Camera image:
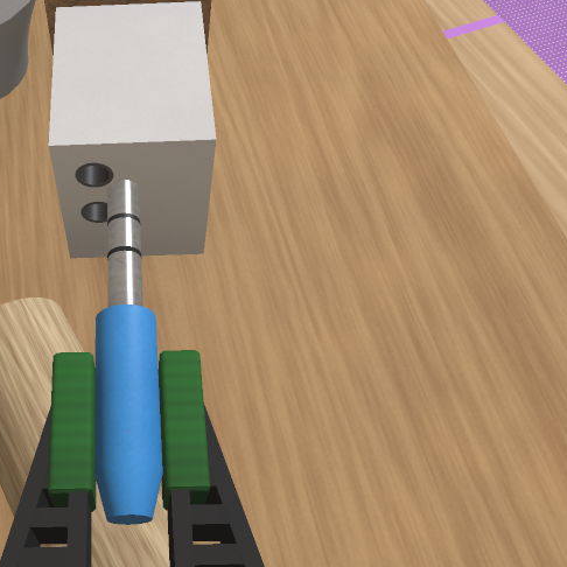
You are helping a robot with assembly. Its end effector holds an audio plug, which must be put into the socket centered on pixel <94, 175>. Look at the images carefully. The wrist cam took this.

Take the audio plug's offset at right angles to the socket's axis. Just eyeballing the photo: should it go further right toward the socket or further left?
It should go further left.

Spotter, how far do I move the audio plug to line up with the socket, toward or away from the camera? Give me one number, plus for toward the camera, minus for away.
-8.5 mm

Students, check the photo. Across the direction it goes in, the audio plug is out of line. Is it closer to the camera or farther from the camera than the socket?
Closer

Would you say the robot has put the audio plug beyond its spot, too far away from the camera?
No
